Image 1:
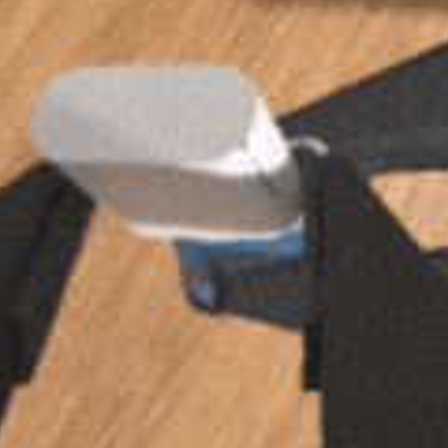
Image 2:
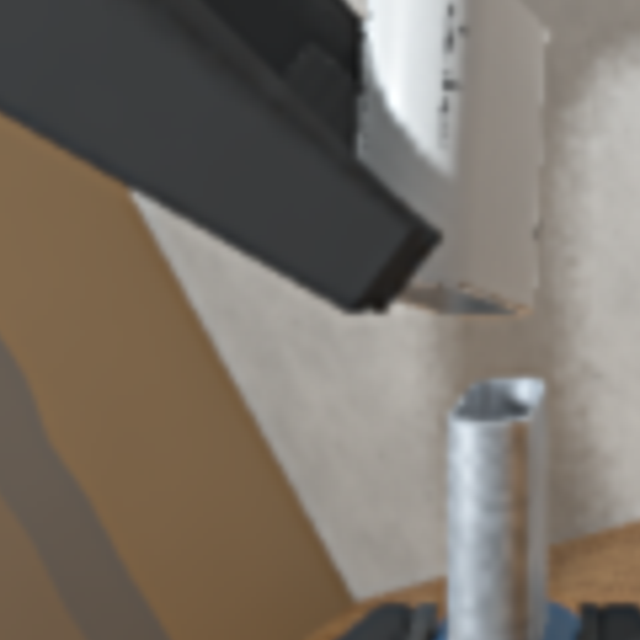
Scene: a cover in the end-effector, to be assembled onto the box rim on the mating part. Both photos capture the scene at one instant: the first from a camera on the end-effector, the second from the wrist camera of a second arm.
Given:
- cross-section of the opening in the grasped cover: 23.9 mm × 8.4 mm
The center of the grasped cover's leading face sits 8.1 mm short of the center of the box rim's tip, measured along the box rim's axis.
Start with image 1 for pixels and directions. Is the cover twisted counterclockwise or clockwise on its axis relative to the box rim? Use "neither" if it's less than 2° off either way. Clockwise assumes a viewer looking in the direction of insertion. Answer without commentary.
Clockwise
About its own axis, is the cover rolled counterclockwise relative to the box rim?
No
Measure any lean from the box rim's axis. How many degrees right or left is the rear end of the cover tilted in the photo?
13° left.
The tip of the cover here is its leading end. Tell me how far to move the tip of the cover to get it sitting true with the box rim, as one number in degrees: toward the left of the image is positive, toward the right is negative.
13°
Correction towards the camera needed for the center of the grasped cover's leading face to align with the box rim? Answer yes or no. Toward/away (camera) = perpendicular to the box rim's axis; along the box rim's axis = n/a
No
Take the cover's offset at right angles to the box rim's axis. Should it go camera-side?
No.
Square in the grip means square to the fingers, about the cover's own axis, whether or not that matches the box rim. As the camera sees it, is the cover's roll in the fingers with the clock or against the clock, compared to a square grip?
with the clock
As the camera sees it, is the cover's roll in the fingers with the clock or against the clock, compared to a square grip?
with the clock
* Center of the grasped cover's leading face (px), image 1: (210, 196)
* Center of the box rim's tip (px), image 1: (256, 168)
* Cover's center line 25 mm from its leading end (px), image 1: (155, 128)
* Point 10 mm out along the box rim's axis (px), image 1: (256, 143)
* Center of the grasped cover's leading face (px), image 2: (446, 301)
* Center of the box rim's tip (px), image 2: (499, 399)
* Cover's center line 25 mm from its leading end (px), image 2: (460, 50)
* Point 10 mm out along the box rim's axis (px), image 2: (499, 287)
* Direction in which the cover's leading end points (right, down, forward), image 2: [-0.03, 0.98, -0.19]
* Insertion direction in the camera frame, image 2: [0.00, 1.00, 0.03]
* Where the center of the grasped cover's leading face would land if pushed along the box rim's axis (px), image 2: (447, 385)
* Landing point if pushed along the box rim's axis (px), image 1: (212, 214)
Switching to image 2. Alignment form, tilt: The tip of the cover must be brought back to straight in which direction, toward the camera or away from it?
The tip must be brought back 13° away from the camera.
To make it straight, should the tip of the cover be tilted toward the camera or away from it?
The tip should be tilted 13° away from the camera.
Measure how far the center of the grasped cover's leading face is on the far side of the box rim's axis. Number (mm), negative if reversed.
8
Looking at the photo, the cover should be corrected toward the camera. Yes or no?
Yes
